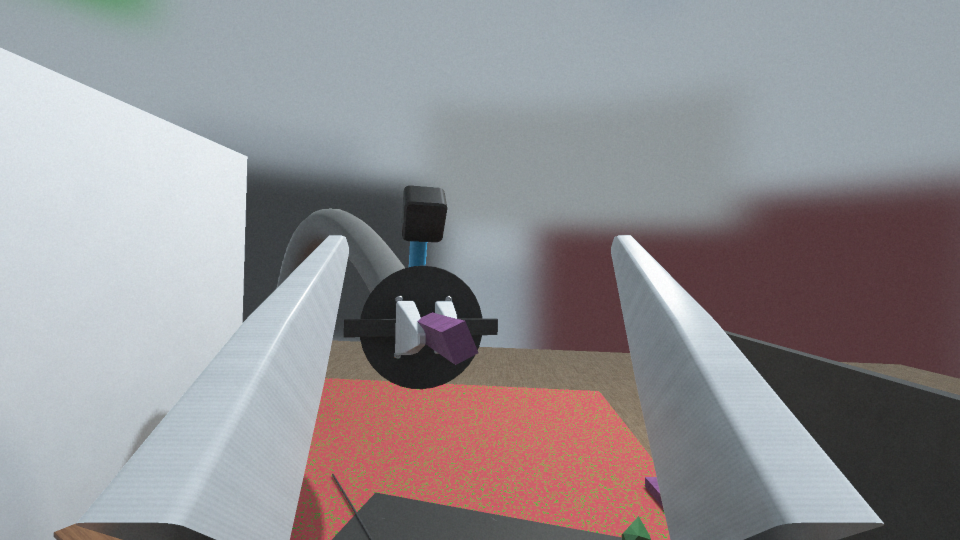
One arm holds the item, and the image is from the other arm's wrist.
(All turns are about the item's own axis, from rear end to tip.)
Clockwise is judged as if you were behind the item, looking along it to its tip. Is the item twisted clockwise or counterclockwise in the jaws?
clockwise

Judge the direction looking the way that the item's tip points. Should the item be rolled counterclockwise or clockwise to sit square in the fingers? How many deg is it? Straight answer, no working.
counterclockwise, 24°

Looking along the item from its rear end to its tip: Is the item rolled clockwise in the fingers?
yes
